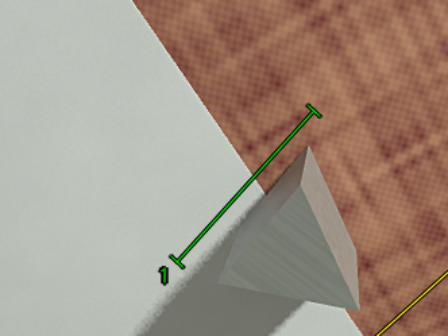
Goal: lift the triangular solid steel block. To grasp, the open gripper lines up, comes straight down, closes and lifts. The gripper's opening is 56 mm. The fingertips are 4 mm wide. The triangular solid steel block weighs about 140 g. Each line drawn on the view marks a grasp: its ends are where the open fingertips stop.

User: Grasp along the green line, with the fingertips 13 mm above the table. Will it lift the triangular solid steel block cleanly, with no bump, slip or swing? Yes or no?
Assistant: No
